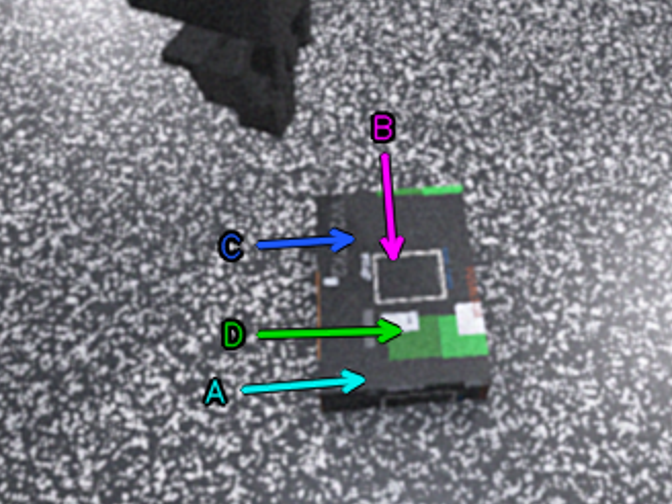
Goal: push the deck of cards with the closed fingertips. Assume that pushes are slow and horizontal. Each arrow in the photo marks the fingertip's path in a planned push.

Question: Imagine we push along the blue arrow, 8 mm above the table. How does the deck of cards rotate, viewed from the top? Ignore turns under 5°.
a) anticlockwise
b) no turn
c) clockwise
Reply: c
